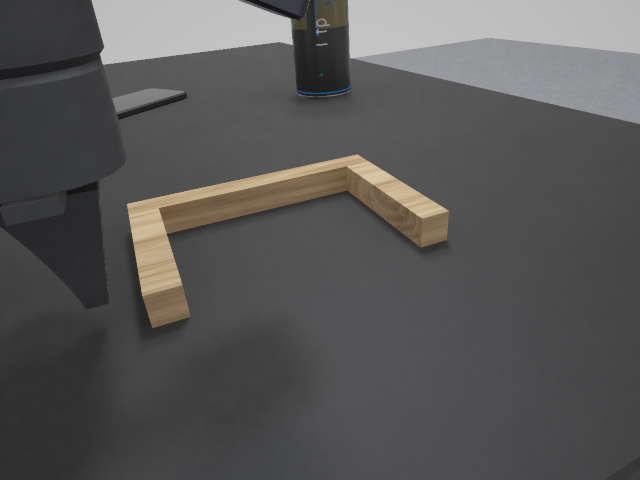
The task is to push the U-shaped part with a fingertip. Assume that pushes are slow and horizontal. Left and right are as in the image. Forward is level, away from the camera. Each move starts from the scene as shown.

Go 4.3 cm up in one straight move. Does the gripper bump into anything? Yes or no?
No

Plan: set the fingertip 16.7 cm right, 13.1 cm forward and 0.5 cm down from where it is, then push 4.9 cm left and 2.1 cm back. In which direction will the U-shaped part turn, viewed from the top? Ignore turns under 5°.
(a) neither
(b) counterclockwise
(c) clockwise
a

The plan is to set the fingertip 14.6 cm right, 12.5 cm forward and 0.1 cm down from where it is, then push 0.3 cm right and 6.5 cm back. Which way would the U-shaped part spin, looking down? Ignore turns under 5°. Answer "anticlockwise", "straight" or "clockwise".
clockwise

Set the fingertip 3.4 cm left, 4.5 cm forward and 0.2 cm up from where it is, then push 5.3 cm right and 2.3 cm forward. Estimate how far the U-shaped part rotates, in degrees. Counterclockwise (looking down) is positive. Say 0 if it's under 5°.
0

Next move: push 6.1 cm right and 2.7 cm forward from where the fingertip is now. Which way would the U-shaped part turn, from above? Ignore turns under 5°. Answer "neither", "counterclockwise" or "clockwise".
counterclockwise

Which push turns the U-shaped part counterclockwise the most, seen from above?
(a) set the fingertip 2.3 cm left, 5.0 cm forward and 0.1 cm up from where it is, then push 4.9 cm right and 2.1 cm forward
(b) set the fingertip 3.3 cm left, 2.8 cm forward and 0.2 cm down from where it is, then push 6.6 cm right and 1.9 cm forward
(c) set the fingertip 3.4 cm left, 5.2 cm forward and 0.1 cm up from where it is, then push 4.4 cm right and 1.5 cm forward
(b)
